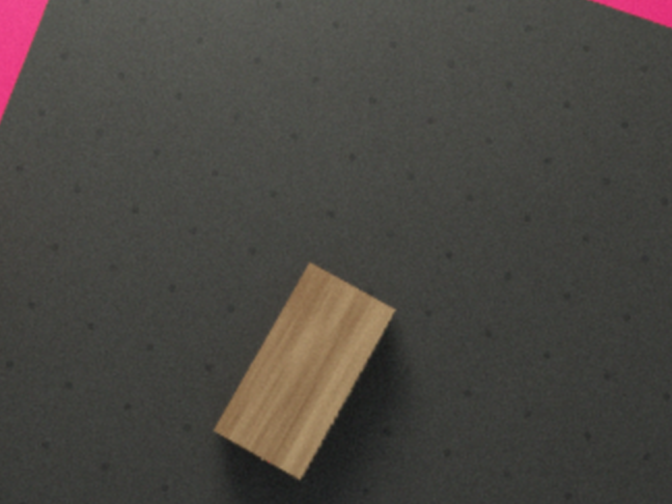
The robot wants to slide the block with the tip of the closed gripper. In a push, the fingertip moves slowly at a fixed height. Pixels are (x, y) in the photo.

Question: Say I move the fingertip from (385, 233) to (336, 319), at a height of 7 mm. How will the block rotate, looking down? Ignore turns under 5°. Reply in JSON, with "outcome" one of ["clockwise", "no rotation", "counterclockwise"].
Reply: {"outcome": "no rotation"}
